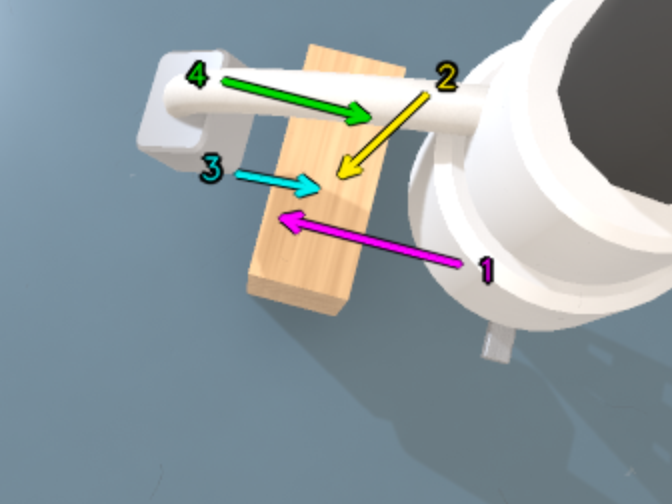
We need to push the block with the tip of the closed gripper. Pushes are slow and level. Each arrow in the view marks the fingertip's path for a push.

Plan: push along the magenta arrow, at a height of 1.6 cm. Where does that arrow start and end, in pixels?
From (458, 264) to (283, 218)

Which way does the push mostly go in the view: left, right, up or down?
left

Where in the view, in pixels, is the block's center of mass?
(323, 185)

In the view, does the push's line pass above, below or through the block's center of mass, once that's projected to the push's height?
Below it

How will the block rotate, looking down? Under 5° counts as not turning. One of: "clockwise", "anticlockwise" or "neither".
clockwise
